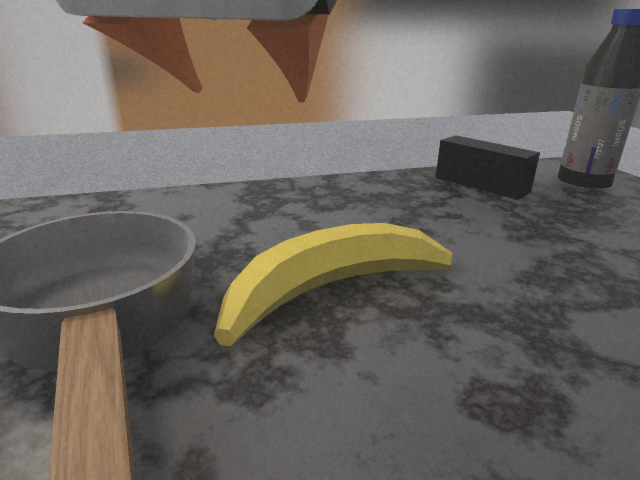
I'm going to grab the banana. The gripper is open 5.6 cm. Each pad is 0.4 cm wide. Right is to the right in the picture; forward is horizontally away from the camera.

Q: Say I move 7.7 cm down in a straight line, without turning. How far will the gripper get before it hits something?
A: All the way
